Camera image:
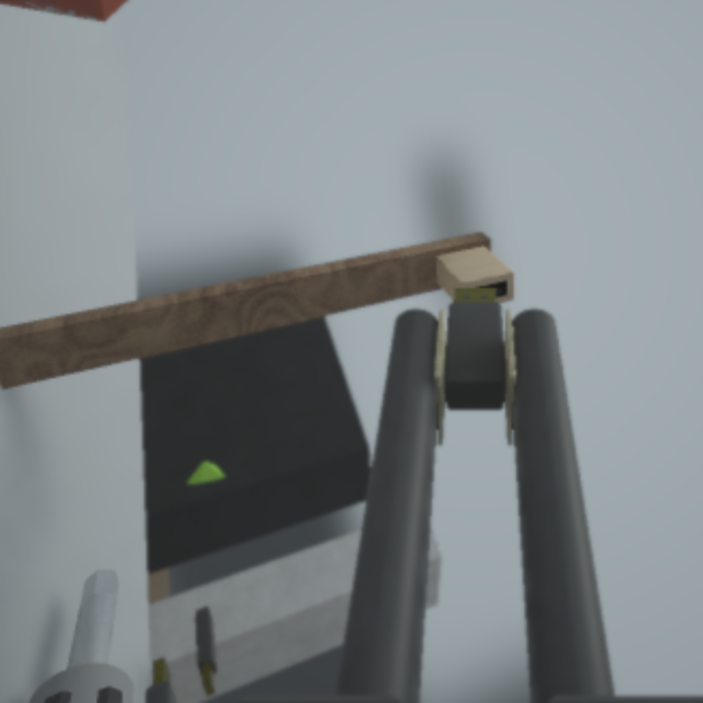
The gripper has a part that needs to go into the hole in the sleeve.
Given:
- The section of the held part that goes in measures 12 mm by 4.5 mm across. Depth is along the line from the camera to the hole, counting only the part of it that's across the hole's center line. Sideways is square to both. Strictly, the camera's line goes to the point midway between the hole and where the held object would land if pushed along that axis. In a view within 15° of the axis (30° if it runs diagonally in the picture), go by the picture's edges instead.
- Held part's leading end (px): [475, 294]
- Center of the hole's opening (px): [489, 292]
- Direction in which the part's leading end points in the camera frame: [0.00, -0.42, 0.91]
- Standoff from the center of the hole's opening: 4.8 mm
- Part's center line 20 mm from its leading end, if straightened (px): [504, 324]
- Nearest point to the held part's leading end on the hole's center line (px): [495, 298]
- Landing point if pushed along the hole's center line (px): [468, 288]
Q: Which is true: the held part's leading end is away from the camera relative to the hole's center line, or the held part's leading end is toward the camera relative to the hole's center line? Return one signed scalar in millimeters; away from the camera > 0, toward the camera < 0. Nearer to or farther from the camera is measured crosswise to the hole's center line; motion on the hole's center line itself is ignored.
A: -6.4
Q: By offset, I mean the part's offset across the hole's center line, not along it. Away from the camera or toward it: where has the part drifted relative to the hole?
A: Toward it
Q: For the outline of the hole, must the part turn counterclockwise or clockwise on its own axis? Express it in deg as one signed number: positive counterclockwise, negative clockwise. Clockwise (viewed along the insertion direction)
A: 2.1
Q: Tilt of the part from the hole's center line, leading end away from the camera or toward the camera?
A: Away
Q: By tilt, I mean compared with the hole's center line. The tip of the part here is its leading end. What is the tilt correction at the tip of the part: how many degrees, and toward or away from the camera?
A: 13.6° toward the camera
